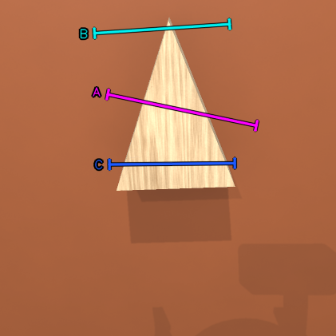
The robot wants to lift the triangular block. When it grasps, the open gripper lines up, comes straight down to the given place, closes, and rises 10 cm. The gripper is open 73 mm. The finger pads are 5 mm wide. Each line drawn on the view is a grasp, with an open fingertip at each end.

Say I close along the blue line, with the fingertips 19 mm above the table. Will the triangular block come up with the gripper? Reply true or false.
true
